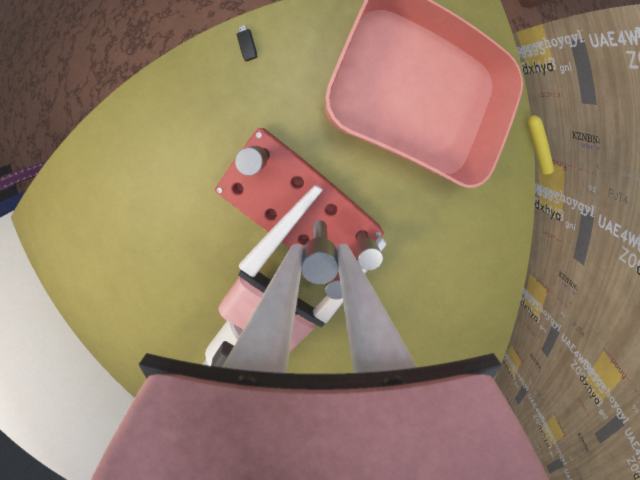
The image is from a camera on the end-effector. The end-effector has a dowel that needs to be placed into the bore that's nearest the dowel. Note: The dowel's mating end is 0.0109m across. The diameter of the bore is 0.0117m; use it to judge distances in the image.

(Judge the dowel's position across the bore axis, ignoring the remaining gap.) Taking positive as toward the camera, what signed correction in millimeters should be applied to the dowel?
-1.6 mm
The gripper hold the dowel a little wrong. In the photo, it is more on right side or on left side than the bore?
Left side
